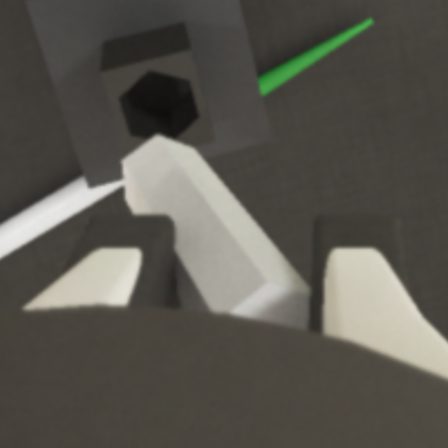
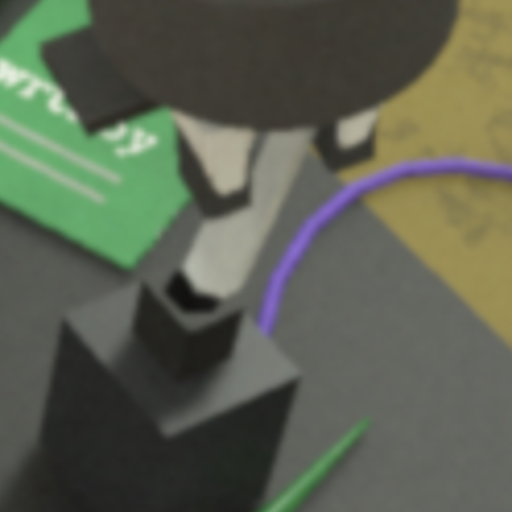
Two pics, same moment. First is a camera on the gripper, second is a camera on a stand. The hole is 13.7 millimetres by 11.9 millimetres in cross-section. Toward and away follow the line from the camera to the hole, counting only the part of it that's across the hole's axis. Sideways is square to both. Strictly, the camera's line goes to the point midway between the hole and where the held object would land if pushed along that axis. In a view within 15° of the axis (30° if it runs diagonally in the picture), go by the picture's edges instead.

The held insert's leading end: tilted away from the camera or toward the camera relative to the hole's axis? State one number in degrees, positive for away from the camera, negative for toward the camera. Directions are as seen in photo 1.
2

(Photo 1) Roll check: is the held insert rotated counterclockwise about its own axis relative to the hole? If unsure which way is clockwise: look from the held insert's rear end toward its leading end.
No

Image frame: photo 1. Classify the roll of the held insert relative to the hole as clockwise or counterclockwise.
Clockwise

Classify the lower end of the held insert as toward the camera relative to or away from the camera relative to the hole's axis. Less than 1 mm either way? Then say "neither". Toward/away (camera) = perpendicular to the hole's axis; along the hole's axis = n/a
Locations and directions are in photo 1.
Away

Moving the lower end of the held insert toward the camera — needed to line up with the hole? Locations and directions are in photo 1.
Yes

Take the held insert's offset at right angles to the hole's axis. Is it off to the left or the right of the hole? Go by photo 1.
left

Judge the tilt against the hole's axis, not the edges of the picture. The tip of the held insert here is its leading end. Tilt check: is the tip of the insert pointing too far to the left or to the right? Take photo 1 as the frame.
left

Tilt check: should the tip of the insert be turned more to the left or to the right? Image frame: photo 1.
right
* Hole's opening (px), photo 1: [159, 107]
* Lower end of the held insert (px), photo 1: [160, 173]
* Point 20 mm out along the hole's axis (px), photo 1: [164, 155]
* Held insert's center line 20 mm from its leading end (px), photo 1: [195, 225]
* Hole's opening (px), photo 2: [193, 292]
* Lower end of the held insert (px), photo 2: [212, 276]
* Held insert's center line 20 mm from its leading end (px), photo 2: [243, 210]
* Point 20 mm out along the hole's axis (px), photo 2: [208, 233]
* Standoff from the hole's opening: 13 mm
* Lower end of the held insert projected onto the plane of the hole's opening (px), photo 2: [203, 314]
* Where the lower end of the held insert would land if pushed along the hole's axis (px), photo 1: [157, 142]
